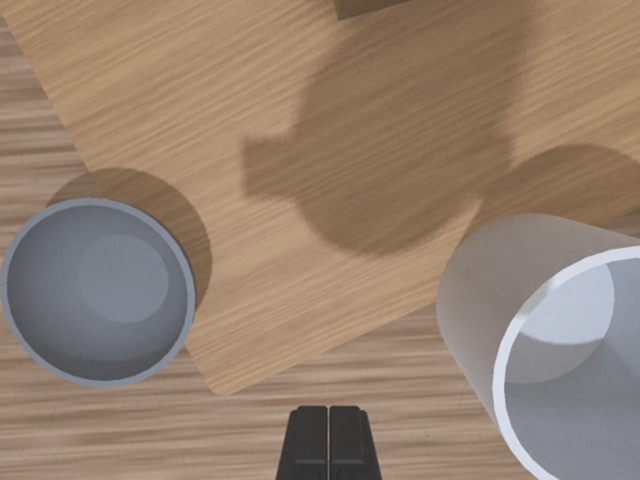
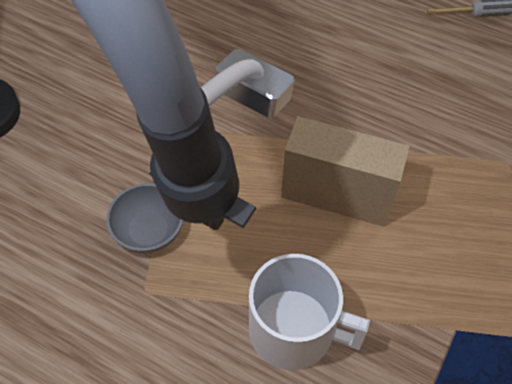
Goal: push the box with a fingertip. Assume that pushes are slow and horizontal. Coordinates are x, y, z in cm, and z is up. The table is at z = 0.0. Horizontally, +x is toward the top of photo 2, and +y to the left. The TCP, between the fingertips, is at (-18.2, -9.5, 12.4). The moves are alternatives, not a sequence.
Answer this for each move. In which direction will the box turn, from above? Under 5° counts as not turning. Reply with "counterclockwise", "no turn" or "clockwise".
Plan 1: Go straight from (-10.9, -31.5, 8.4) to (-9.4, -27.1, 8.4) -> no turn
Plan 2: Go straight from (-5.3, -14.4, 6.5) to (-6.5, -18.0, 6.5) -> no turn
